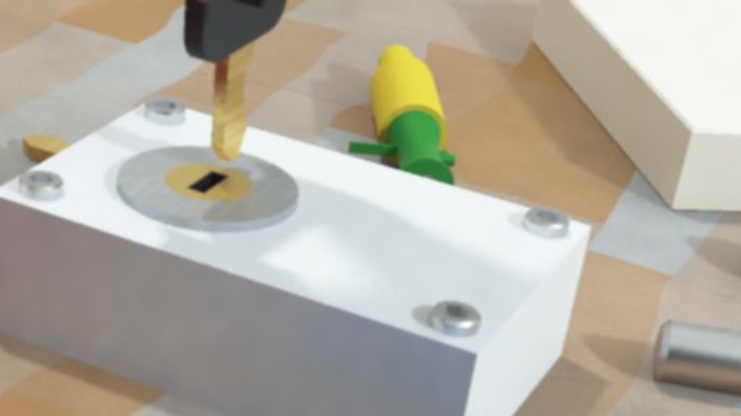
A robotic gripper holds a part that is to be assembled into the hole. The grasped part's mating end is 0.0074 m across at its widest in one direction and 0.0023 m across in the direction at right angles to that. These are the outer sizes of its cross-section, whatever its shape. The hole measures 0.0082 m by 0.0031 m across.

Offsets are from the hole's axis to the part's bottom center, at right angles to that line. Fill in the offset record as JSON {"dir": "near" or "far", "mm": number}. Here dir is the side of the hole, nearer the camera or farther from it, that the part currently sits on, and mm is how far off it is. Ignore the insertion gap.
{"dir": "far", "mm": 5.5}
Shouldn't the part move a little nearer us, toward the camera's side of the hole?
Yes
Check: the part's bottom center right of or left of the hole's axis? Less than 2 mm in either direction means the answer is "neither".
Right
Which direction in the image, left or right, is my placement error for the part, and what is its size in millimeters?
Right, 2.7 mm
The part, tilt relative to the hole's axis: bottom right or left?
Right
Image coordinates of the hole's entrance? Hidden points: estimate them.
[208, 182]
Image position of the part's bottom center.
[228, 157]
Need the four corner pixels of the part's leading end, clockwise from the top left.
[218, 158], [225, 152], [238, 156], [231, 162]
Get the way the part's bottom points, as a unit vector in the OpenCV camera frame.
[-0.02, 0.83, 0.56]
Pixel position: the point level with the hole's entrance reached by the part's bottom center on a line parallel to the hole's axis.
[227, 169]
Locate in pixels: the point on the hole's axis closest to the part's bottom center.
[209, 169]
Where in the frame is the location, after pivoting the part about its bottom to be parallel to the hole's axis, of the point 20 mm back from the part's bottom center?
[242, 32]
